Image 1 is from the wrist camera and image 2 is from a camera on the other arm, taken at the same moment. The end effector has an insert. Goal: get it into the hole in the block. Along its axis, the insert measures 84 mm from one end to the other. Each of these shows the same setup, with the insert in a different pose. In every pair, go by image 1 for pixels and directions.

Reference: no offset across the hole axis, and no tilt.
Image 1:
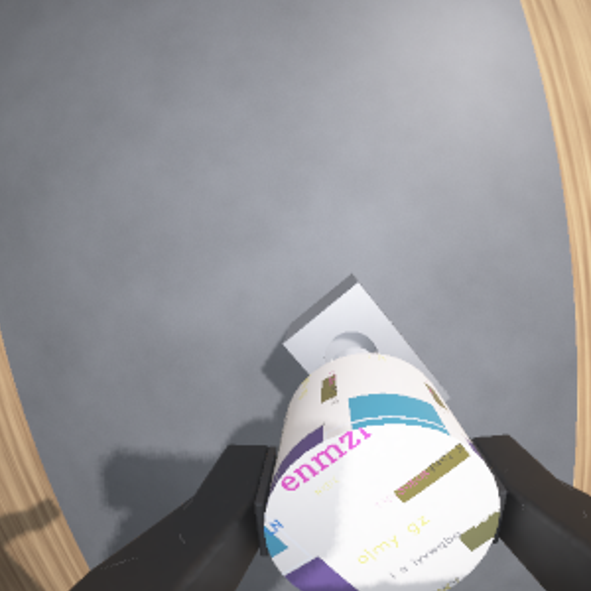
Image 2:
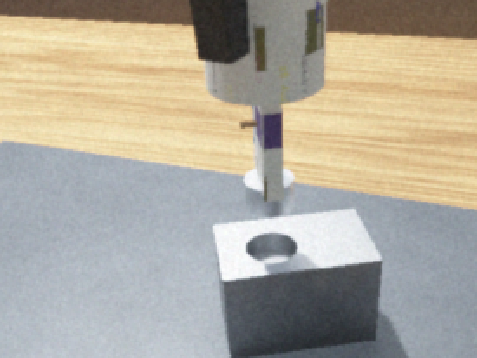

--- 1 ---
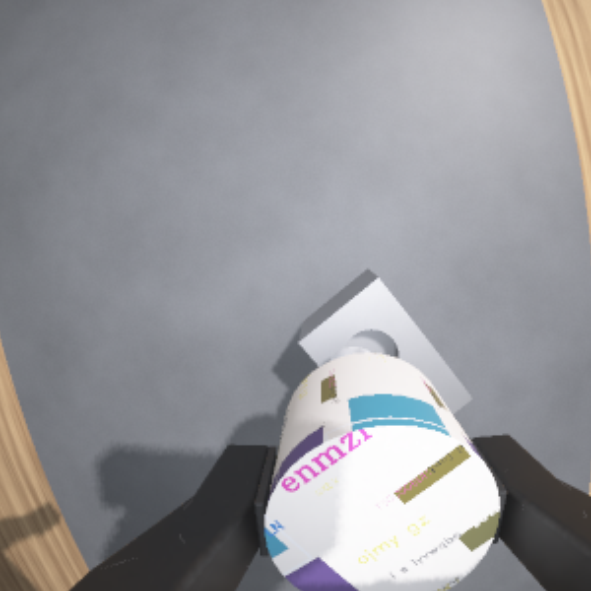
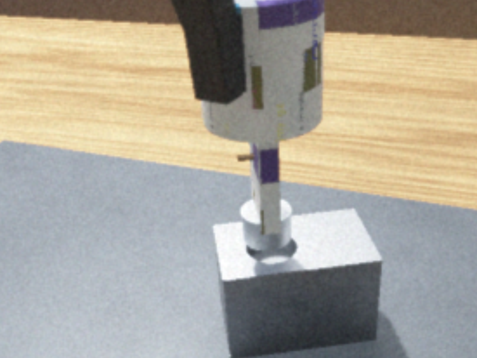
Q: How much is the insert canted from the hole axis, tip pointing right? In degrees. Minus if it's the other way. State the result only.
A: 0

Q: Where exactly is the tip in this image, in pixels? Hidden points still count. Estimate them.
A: [353, 371]

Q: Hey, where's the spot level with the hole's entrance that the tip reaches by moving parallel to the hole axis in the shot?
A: [351, 363]

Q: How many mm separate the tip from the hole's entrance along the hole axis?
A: 9 mm

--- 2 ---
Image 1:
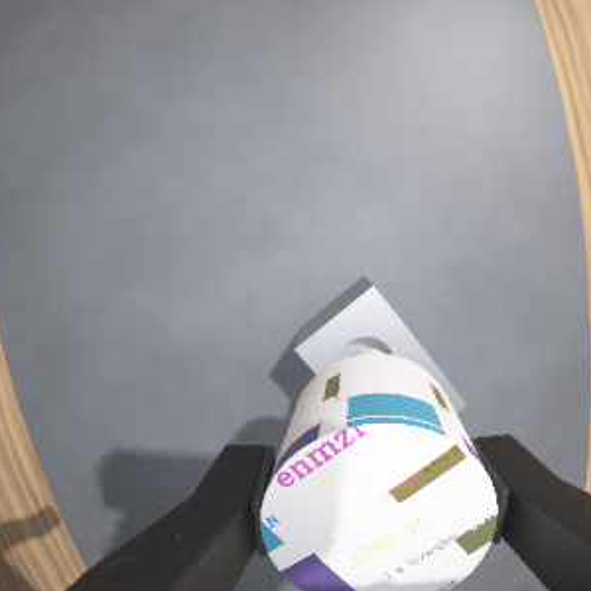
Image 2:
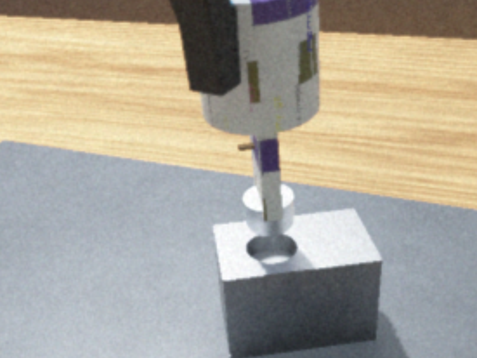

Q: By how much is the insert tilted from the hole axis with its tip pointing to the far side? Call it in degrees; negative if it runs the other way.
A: 1

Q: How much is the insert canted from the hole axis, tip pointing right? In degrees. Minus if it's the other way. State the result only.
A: 3

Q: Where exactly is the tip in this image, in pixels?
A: [368, 373]

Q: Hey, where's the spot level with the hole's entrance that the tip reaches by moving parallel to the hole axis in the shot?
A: [365, 363]

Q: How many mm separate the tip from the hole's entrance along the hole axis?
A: 11 mm

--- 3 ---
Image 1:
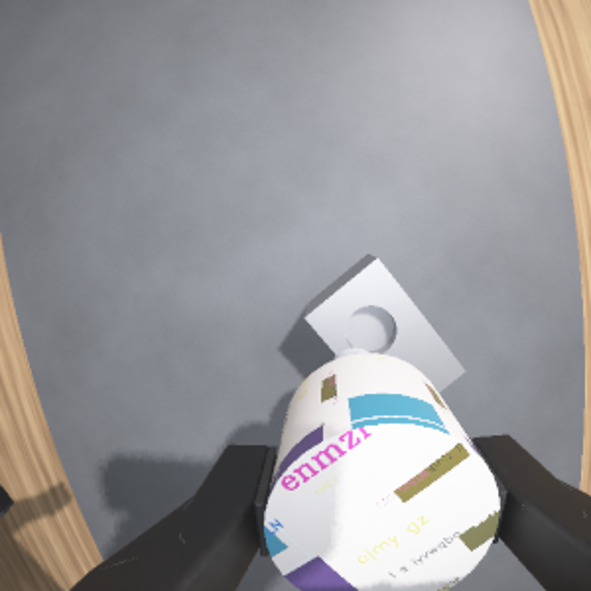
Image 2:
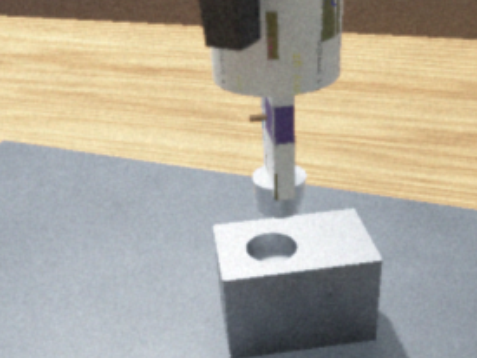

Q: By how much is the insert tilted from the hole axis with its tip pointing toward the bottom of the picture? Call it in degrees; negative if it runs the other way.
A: 0

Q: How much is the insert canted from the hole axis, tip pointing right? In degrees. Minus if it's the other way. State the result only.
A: 0

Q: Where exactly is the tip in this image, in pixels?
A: [354, 373]

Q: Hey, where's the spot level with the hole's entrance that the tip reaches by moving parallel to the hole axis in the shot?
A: [350, 353]

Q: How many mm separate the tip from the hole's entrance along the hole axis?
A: 24 mm

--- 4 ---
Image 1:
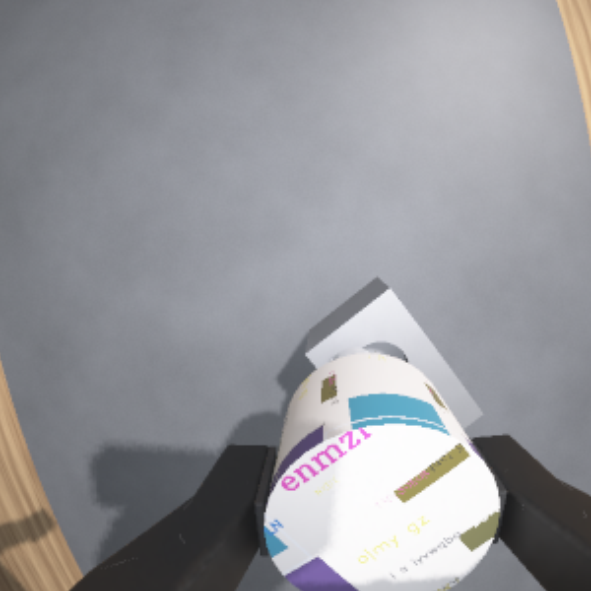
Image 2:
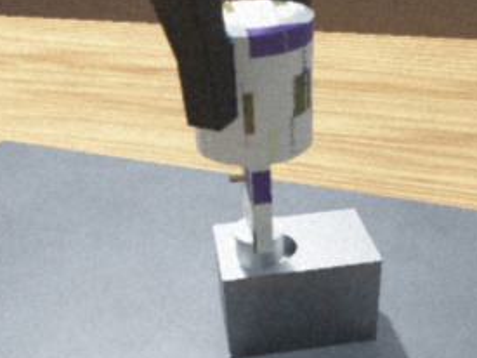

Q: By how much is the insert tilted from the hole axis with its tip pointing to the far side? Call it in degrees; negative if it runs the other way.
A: 0

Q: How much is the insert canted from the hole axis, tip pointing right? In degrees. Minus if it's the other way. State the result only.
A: 0

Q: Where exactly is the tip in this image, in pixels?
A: [354, 372]

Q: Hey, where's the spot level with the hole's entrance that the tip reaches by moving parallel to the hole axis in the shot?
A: [353, 370]

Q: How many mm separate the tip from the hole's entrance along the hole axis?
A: 2 mm
